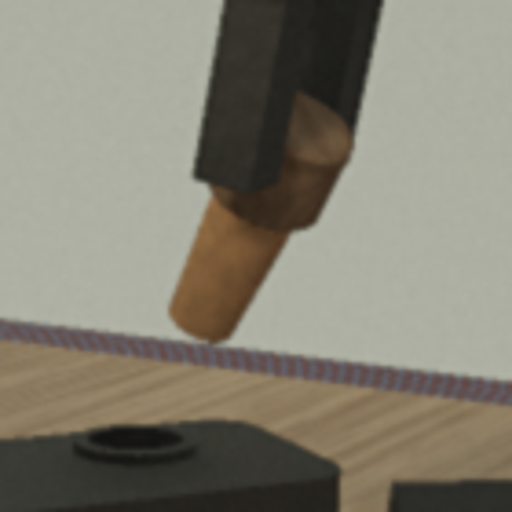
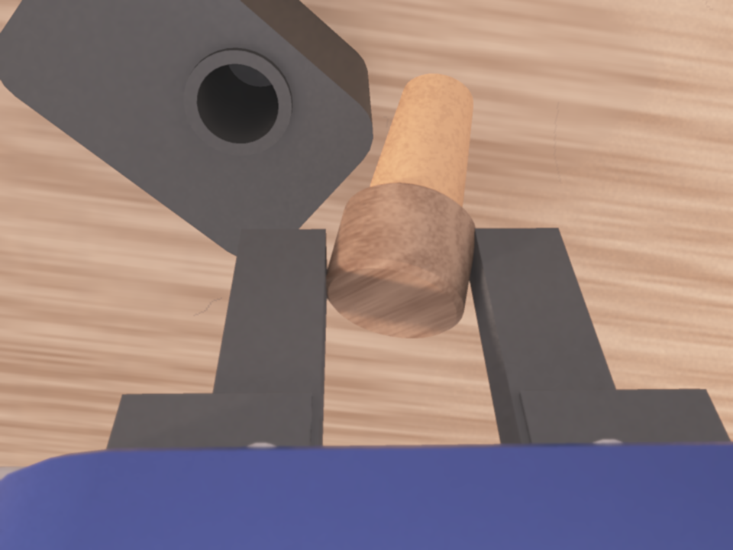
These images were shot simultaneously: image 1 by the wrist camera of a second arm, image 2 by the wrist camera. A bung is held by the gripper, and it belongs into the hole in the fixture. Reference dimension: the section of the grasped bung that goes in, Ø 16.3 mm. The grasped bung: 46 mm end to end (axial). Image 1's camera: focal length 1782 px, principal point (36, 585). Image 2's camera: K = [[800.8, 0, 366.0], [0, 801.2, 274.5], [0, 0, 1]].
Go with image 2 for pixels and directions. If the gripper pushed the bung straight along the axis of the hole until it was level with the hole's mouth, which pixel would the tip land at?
(430, 81)

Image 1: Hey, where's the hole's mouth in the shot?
(135, 438)

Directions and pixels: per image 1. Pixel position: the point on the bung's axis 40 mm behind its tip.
(284, 146)

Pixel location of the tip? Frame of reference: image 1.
(201, 320)

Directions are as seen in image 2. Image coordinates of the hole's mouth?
(237, 104)

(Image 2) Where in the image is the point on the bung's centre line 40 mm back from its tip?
(398, 276)

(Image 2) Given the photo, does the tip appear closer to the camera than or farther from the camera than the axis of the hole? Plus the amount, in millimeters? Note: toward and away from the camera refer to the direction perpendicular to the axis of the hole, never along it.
closer, 7.5 mm

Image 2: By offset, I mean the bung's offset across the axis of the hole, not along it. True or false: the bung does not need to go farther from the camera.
False

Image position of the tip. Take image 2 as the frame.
(437, 101)

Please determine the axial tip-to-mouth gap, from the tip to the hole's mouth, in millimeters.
14.1 mm

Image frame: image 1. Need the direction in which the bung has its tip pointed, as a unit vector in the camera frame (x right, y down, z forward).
[-0.31, 0.67, 0.67]

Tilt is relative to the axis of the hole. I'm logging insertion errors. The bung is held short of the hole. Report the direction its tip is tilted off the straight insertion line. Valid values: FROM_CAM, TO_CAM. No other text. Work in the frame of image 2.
TO_CAM

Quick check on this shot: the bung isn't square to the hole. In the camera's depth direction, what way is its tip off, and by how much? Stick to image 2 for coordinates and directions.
Toward the camera, 30°

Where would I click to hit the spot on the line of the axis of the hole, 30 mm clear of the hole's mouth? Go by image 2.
(217, 155)

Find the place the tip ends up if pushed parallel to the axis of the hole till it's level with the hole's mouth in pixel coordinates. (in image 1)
(199, 391)

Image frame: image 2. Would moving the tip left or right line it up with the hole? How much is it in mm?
left, 39.3 mm

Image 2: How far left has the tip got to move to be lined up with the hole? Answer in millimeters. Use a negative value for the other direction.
+39.3

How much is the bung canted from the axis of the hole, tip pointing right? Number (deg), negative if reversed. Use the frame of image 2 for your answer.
+11
